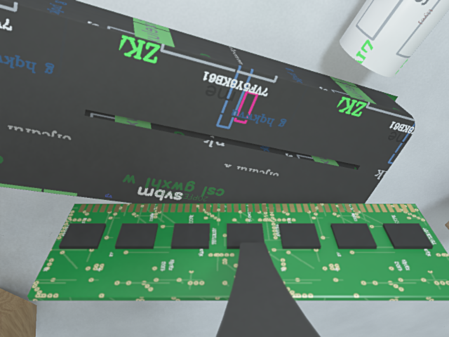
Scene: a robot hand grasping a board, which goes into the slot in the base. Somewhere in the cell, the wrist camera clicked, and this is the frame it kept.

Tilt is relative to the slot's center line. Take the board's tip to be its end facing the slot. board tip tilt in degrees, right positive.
10

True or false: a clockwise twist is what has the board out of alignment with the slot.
False

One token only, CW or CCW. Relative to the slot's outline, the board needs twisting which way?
CW

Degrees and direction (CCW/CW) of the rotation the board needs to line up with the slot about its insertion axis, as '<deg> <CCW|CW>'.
20 CW

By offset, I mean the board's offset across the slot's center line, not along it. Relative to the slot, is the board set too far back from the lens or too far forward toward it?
Too far back from the lens, 3 mm.

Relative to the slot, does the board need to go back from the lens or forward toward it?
Forward toward the lens, 3 mm.

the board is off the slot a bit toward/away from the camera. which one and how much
away, 3 mm

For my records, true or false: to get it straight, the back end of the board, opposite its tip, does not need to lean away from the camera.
False

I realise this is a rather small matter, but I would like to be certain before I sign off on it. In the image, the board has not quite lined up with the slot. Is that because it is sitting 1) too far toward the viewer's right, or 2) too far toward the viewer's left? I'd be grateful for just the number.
2
